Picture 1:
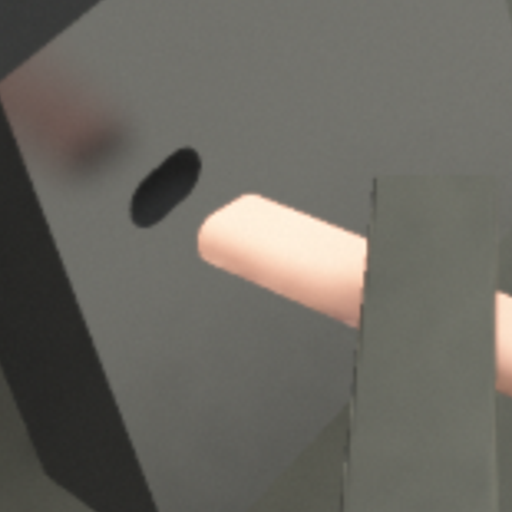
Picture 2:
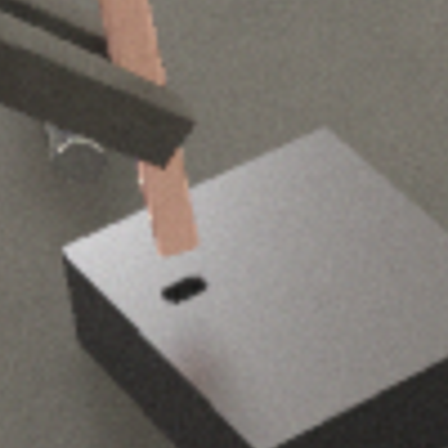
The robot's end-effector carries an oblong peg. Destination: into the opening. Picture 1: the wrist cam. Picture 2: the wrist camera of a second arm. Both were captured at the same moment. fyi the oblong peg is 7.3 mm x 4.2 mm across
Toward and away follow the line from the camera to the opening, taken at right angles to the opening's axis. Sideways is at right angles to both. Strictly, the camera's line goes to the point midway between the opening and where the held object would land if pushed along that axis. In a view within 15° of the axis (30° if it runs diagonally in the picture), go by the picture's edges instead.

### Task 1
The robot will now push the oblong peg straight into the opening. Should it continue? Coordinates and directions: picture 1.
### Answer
Not yet. Swing the oblong peg's tail end 4° toward the bottom of the picture and 9° further from the camera, pivoting on its tip. Turn it 13° anticlockwise, as seen from its tail end. Then guide it straight in.
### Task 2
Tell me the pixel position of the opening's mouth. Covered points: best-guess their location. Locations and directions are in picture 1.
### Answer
(165, 187)
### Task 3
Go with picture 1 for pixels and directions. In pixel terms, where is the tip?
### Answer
(232, 228)
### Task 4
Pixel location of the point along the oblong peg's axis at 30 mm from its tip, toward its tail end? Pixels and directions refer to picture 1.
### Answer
(476, 331)
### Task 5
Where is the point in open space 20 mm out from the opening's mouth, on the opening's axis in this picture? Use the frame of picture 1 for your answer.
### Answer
(324, 278)
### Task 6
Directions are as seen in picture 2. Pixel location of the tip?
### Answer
(178, 246)
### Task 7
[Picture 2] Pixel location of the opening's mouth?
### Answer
(184, 289)
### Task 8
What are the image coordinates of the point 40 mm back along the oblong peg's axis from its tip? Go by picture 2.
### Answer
(125, 10)
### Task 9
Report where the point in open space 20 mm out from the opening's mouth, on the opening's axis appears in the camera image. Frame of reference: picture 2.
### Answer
(173, 190)
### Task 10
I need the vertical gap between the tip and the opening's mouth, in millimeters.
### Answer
9 mm
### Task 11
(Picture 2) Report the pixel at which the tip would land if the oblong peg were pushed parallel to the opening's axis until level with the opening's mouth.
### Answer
(183, 289)
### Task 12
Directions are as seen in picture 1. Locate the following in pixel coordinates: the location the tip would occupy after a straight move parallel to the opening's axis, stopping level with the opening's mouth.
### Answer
(163, 189)
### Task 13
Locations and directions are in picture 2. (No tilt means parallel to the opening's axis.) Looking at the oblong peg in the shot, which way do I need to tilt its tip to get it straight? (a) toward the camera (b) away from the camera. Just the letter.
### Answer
b
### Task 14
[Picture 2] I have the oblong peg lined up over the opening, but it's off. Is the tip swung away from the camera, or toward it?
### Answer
Toward the camera.
